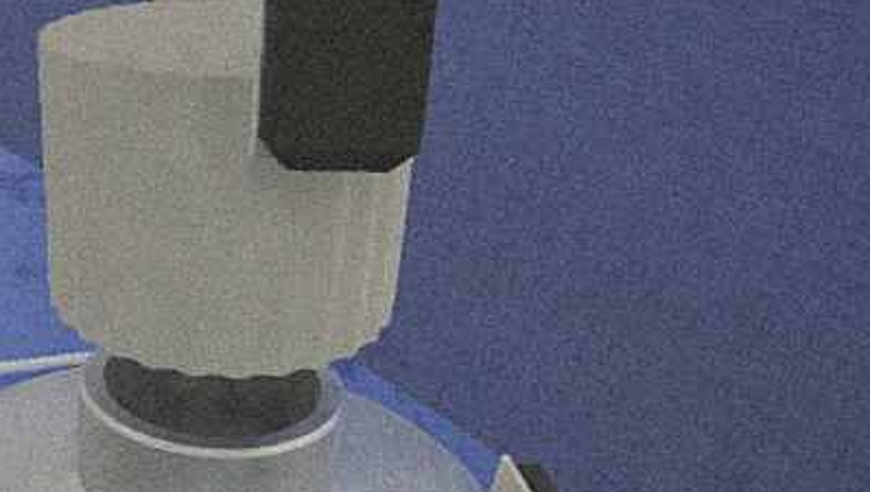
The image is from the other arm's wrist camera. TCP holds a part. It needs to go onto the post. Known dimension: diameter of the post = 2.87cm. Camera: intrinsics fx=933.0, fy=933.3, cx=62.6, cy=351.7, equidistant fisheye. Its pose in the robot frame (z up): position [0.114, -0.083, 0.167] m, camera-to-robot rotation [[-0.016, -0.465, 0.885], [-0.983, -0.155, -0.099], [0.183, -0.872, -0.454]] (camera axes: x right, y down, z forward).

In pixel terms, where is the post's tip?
[213, 378]
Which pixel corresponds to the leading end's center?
[221, 285]
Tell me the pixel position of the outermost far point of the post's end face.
[218, 322]
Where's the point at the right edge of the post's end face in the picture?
[340, 389]
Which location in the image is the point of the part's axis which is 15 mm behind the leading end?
[227, 149]
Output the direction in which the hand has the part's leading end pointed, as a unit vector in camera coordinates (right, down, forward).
[0.04, 0.86, 0.52]
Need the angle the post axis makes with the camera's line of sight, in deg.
61
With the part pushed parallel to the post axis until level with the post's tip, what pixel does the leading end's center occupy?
[215, 363]
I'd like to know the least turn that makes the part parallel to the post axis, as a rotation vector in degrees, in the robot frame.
[2, 3, -1]
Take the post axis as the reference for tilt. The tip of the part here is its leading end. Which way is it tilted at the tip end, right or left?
right
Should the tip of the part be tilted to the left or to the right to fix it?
The tip should be tilted to the left.
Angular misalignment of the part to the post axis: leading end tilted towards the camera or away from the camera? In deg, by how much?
4 degrees away
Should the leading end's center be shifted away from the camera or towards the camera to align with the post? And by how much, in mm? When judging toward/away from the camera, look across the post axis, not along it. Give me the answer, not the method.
3.4 mm towards
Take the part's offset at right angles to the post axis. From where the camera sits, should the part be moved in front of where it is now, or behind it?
in front
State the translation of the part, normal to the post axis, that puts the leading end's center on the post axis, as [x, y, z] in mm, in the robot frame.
[-3.3, 0.7, -0.1]
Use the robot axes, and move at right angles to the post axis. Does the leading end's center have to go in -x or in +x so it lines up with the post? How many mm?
3.3 mm -x
